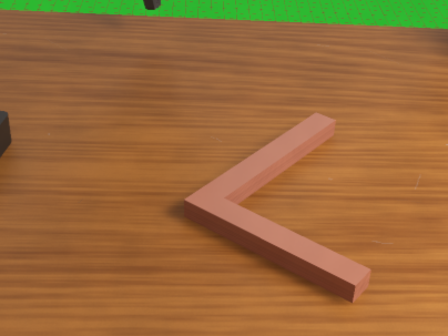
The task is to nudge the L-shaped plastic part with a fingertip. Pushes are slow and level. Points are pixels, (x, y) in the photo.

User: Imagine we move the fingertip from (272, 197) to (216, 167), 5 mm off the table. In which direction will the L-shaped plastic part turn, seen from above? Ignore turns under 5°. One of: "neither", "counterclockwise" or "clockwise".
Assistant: neither
